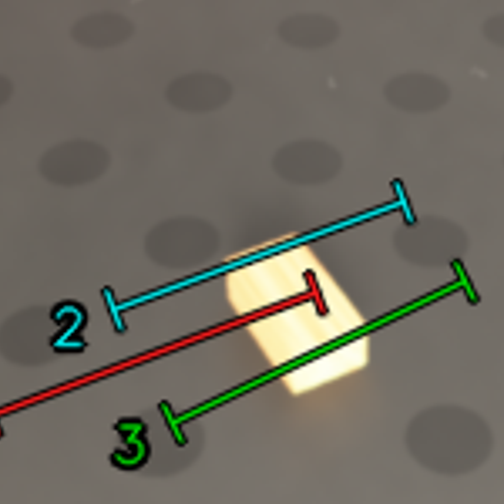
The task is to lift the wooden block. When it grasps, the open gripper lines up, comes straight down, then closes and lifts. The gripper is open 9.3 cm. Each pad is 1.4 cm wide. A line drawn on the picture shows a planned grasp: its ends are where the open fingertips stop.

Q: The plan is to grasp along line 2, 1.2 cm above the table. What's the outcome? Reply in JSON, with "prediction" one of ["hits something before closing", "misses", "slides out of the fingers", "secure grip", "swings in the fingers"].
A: {"prediction": "secure grip"}
